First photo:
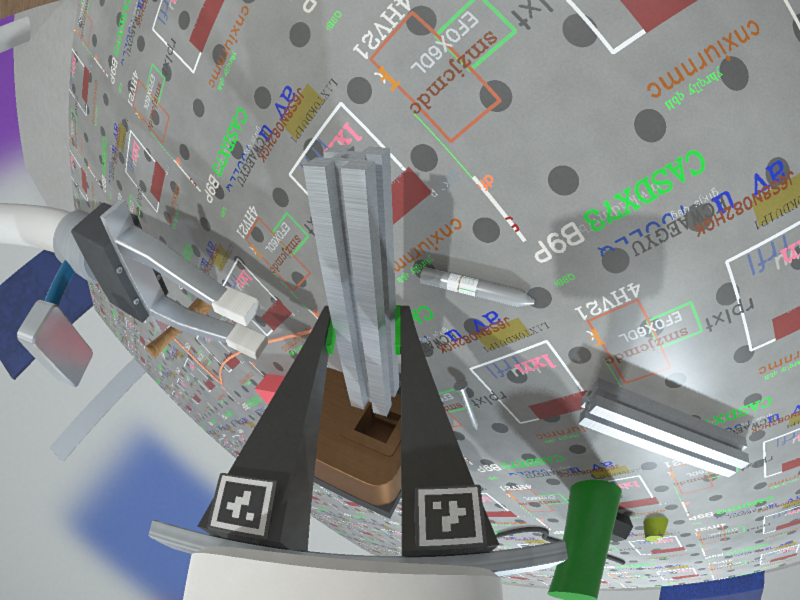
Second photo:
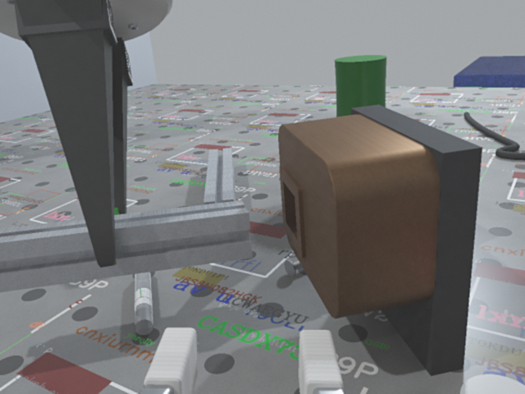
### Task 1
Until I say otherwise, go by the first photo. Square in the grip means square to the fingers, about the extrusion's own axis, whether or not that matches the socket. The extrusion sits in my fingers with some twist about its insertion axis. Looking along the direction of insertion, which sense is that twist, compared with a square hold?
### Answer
Clockwise
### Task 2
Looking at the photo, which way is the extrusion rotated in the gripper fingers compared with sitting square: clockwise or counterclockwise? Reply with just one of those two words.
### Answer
clockwise
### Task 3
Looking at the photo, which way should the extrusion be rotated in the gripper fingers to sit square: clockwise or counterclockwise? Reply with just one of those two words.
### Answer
counterclockwise
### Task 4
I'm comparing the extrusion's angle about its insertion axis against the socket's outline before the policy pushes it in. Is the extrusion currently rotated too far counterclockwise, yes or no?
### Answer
Yes.
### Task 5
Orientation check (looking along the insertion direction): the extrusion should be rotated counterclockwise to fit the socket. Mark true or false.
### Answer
False
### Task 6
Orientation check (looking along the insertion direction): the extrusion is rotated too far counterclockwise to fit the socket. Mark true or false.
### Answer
True
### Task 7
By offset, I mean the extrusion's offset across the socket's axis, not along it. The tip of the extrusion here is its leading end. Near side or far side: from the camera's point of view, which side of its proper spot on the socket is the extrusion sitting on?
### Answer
Far side
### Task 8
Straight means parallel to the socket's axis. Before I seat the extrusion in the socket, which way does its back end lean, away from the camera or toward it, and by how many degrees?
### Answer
Toward the camera, by 2 degrees.
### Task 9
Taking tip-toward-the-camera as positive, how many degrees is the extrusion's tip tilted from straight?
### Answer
-2 degrees
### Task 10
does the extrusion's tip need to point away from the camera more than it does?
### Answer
no
